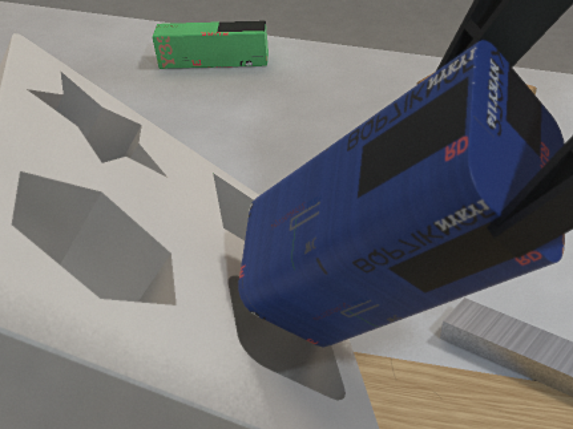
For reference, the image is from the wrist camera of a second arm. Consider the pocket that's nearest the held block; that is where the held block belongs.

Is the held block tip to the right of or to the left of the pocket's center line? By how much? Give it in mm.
Left, 11.2 mm
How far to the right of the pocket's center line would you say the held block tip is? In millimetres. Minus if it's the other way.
-11.2
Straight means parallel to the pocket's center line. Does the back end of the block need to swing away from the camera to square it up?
Yes
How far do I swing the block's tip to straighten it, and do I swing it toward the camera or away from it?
25°, toward the camera
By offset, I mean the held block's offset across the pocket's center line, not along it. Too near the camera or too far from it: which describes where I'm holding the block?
Too far from it.
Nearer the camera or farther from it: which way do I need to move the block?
Nearer the camera.
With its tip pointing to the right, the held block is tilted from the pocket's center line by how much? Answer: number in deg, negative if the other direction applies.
-16
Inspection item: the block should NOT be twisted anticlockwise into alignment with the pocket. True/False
True
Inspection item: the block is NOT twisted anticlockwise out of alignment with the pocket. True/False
False
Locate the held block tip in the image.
[294, 274]
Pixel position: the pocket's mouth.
[288, 337]
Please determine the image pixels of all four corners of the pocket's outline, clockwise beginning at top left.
[225, 266], [324, 322], [350, 407], [241, 356]
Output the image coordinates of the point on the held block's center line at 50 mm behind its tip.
[418, 210]
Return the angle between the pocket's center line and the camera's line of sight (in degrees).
64 degrees
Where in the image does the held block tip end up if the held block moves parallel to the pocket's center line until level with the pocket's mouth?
[271, 302]
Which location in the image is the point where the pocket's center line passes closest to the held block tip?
[313, 309]
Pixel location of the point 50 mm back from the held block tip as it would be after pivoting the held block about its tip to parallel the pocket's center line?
[406, 141]
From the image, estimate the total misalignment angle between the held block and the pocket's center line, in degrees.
29 degrees
